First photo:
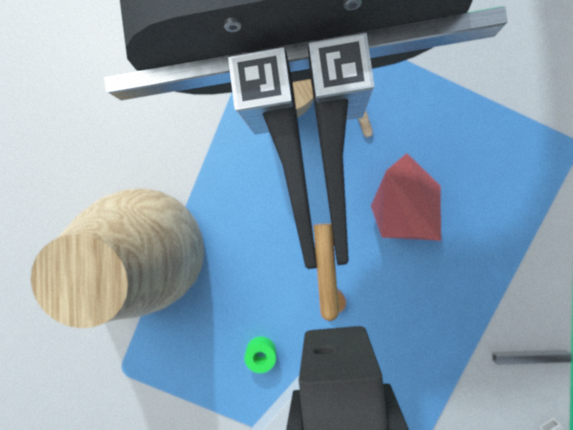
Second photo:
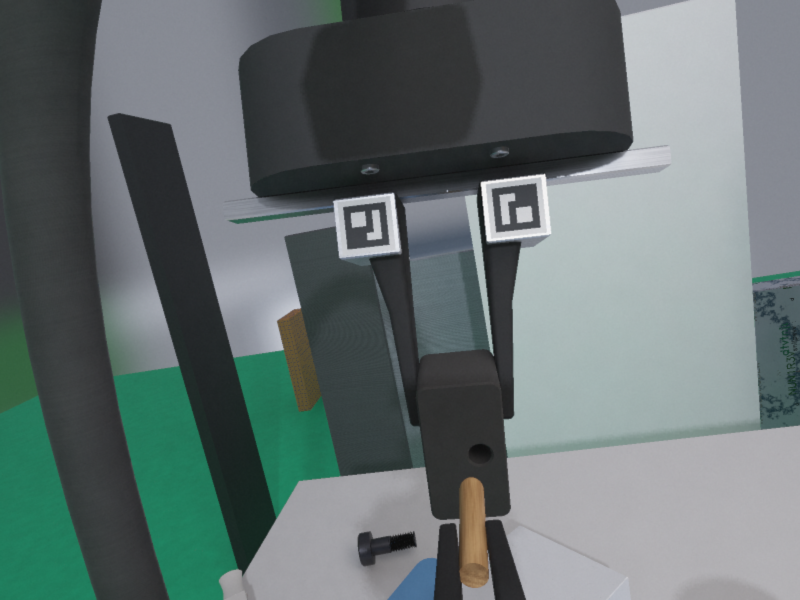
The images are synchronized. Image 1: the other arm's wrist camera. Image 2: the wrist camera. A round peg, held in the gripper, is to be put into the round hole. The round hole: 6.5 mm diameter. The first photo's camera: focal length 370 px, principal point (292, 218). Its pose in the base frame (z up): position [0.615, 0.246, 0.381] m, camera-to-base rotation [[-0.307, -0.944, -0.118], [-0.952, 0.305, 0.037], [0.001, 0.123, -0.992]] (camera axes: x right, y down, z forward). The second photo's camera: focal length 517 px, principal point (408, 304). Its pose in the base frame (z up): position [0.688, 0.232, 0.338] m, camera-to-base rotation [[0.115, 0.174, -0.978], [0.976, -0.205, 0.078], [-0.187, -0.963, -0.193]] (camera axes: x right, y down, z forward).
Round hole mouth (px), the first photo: (323, 349)
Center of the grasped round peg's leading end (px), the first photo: (330, 320)
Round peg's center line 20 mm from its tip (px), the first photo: (325, 261)
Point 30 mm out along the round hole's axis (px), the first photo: (314, 259)
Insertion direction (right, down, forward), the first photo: [0.11, 0.99, 0.02]
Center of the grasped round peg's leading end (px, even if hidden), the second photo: (471, 483)
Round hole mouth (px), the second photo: (480, 455)
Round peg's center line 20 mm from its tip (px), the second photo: (472, 535)
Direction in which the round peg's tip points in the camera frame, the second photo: [0.10, -0.26, 0.96]
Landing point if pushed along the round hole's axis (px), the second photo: (469, 463)
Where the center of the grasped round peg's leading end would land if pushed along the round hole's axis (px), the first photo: (333, 346)

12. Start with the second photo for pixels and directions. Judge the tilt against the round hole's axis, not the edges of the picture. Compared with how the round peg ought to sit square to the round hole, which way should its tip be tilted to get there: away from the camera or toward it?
Toward it

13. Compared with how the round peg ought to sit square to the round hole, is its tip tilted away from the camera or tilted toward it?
Away from the camera

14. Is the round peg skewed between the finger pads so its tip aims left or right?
Right

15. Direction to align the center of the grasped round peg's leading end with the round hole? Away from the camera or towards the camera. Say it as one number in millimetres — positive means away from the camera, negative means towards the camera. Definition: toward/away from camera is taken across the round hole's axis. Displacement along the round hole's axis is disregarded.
-2.4

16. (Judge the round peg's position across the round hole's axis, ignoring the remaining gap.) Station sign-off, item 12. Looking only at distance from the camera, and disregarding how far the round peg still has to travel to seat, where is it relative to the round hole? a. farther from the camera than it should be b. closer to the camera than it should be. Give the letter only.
a

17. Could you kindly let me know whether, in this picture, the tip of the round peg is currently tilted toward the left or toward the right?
The tip is tilted toward the right.

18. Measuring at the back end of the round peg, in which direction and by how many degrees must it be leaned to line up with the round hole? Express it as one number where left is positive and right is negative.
-2°

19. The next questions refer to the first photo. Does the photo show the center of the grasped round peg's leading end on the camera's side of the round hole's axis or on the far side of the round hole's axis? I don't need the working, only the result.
Far side

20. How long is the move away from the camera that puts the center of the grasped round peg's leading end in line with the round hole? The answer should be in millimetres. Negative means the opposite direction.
-2.3
